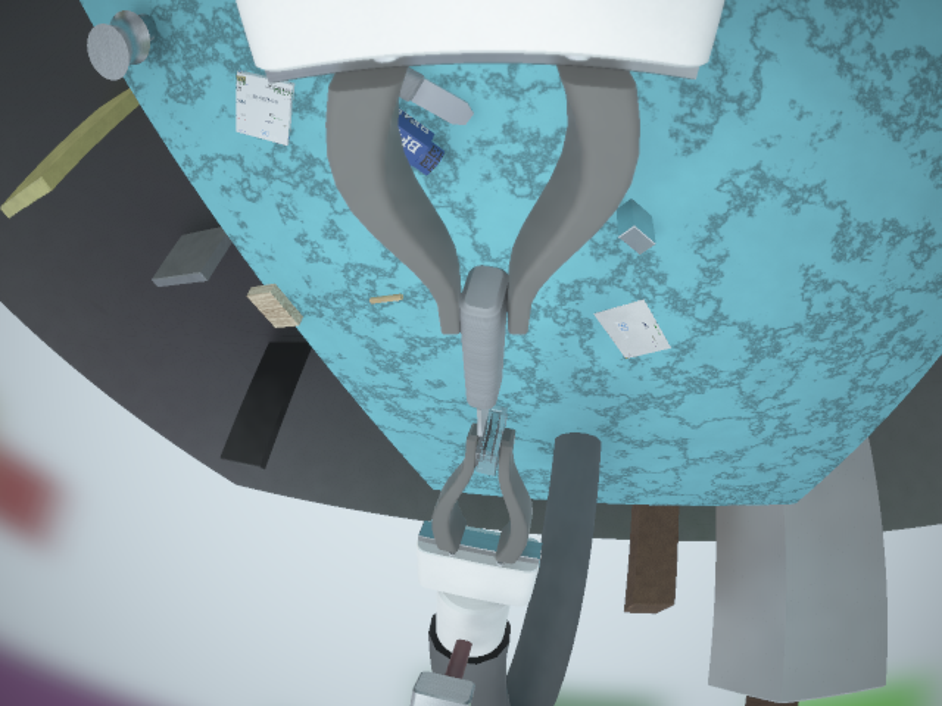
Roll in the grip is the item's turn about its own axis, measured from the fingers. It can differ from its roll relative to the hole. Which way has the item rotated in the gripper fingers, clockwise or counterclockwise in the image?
Clockwise

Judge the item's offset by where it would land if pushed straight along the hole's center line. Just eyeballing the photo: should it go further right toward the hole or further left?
It should go further right.

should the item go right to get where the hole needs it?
yes

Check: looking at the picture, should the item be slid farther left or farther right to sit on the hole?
Farther right
